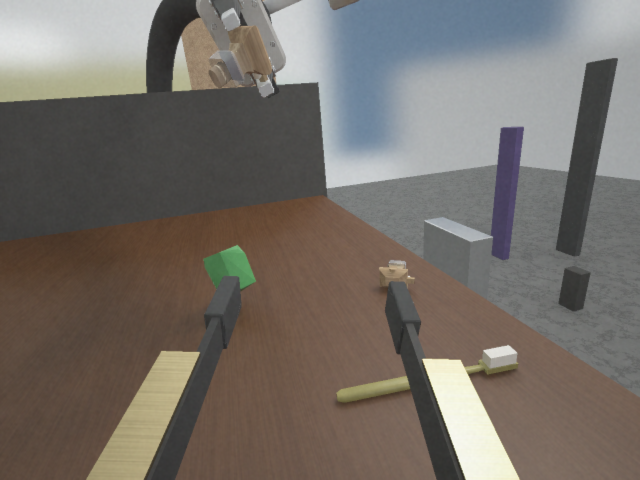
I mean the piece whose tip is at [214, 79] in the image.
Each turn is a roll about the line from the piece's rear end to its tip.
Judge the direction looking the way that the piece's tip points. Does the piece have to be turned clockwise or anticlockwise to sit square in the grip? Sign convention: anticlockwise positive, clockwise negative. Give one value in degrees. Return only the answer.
-9
